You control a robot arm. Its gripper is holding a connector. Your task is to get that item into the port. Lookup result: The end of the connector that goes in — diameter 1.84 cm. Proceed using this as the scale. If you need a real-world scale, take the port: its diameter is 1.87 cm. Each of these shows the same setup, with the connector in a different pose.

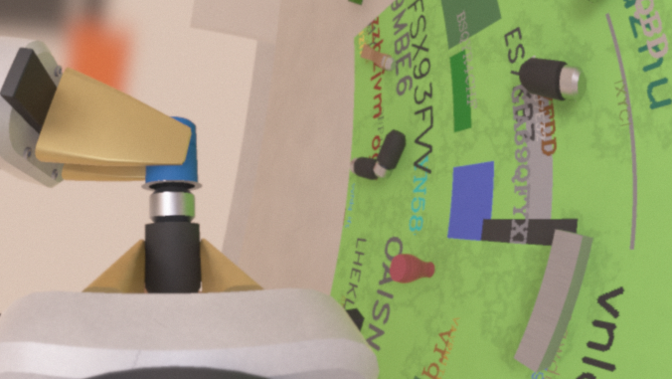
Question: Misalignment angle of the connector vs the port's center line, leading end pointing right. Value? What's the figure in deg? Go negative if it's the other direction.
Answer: 0
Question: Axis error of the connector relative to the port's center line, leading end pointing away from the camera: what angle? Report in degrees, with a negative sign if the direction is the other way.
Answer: 0

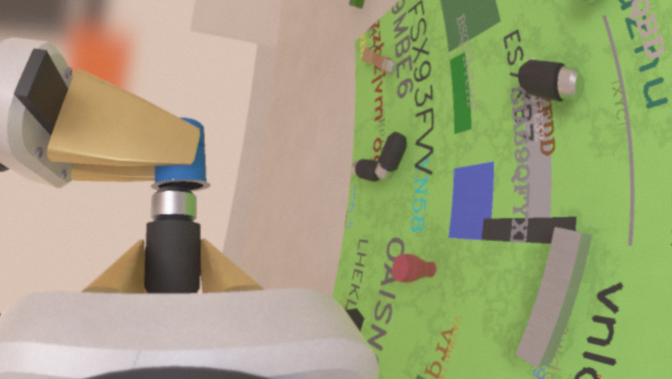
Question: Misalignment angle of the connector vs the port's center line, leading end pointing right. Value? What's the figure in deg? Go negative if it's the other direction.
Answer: 2
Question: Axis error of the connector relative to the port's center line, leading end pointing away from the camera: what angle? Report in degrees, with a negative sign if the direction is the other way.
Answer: 3

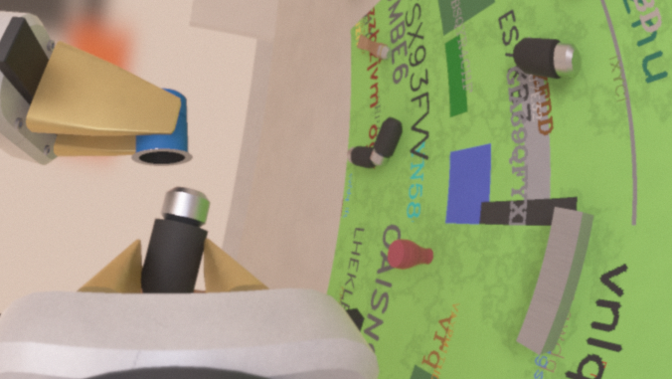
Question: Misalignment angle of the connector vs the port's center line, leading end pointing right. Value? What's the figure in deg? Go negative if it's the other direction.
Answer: 14
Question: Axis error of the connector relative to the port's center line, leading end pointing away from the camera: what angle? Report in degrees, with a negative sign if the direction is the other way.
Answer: 0

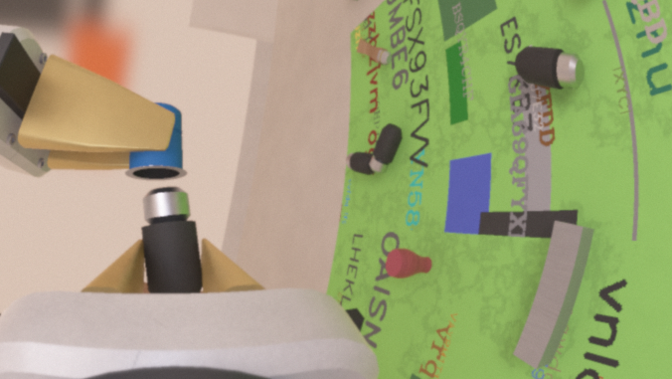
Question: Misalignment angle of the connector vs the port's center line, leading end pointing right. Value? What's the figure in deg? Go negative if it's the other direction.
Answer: -6
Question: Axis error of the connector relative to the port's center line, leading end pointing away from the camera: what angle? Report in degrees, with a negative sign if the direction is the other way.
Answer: 0

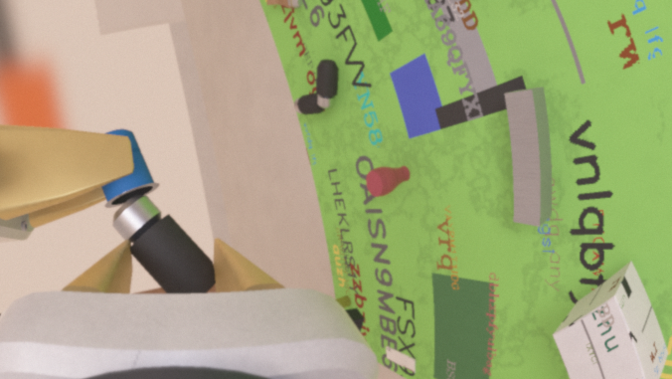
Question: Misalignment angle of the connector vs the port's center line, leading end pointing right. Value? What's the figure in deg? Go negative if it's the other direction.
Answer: -19
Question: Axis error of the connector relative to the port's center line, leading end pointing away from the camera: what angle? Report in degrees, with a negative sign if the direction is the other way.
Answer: 1

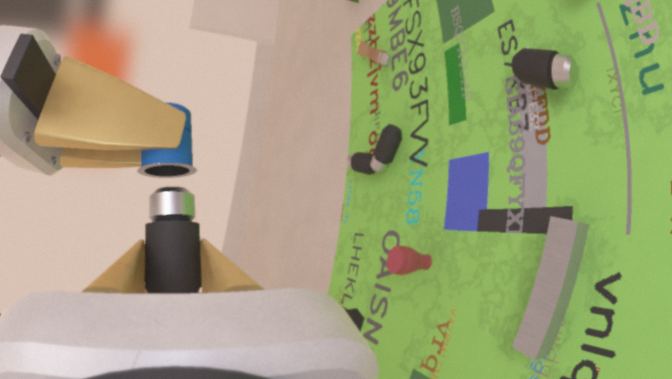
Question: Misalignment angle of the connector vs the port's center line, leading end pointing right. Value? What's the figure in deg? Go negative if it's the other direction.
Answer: 0
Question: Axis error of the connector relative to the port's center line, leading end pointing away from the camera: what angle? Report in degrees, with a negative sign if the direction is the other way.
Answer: 2

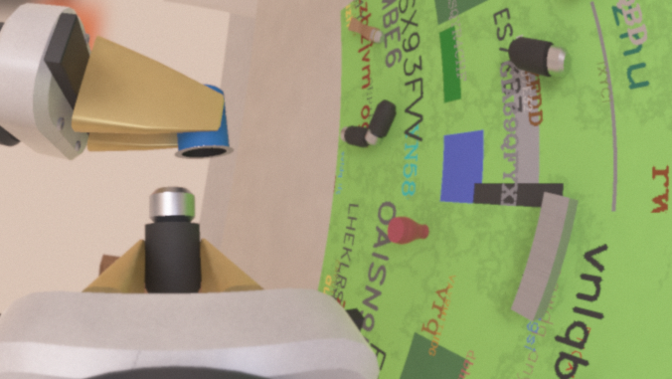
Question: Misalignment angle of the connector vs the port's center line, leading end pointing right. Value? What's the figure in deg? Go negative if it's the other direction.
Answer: 2
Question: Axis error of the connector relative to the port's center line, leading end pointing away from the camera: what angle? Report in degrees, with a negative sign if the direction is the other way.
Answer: 5

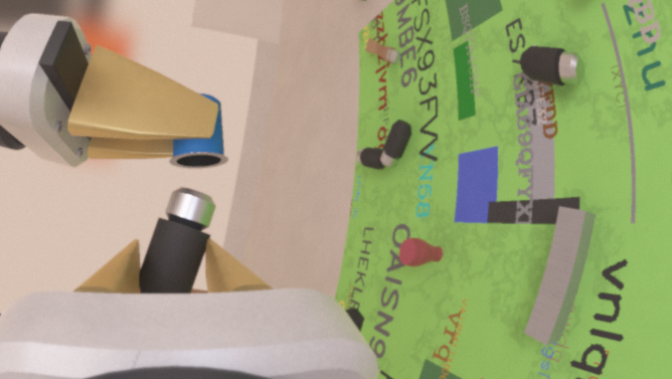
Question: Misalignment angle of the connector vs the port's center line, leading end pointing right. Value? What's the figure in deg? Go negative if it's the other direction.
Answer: 20
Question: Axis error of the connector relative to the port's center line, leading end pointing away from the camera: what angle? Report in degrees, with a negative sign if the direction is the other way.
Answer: -2
